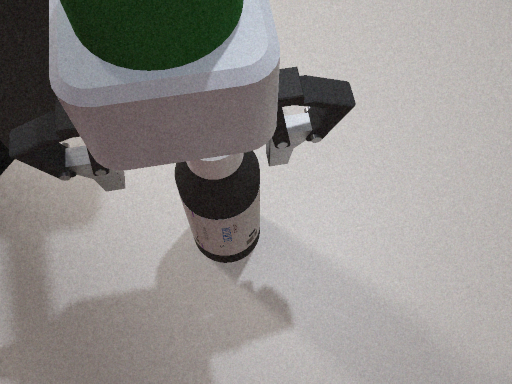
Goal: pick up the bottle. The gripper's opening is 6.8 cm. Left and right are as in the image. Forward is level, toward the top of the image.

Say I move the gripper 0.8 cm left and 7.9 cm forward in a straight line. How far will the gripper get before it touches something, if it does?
All the way
